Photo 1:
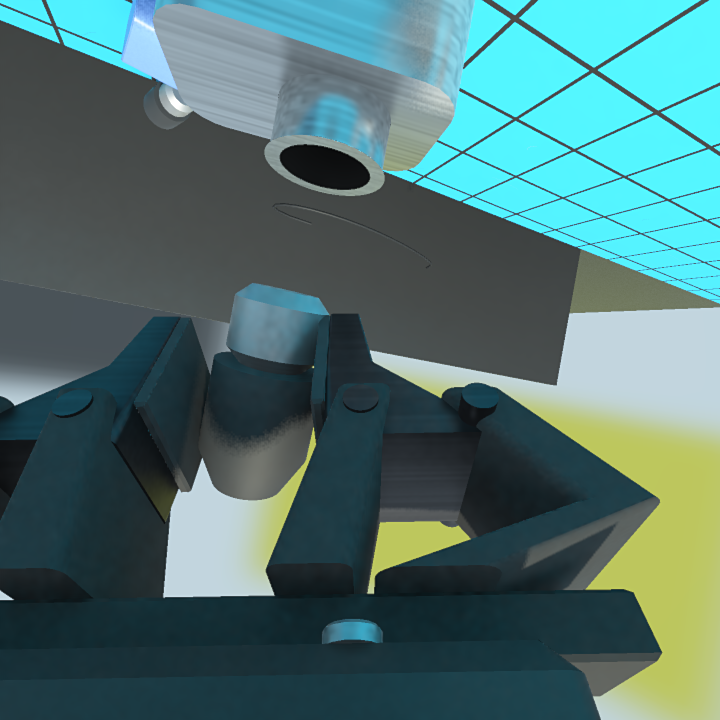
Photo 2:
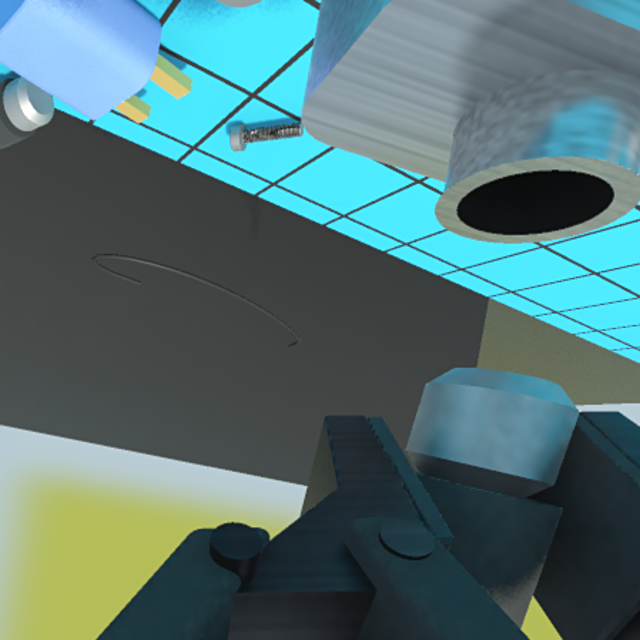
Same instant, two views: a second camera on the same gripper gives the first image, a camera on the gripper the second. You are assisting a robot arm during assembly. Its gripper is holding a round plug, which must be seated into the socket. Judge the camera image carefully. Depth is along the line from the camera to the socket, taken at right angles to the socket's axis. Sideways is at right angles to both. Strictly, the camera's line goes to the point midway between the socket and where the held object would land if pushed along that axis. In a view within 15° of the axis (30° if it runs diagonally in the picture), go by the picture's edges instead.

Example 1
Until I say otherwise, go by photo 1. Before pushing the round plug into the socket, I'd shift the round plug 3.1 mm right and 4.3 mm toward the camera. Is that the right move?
Not yet. That move goes the wrong way. Swing the round plug's rear end 9° toward the camera, pivoting on its tip. Move the round plug 3.1 mm right and 4.3 mm away from the camera. Then guide it straight in.
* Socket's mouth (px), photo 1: (325,169)
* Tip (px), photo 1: (286,290)
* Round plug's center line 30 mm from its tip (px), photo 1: (254,446)
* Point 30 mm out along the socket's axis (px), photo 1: (297,324)
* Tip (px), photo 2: (504,378)
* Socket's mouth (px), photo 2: (530,205)
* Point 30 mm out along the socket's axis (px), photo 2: (491,426)
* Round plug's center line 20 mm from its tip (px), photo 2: (455,529)
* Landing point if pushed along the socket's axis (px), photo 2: (538,184)
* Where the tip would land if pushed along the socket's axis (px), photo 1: (310,154)
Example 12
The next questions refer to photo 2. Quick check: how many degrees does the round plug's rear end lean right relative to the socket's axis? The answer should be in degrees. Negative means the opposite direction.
-7
